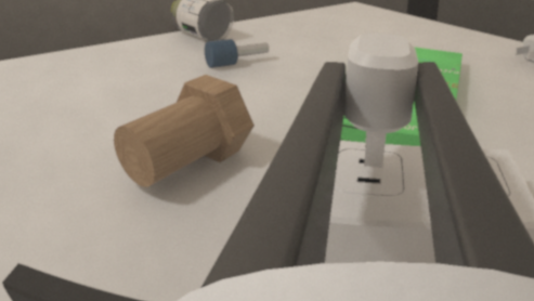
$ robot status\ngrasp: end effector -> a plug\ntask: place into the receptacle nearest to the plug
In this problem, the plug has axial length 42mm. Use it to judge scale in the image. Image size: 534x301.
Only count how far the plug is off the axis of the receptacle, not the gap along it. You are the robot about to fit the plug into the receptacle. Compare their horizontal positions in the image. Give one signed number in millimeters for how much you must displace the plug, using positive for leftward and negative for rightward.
+1.0 mm
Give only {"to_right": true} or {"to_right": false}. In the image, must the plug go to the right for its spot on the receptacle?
{"to_right": false}
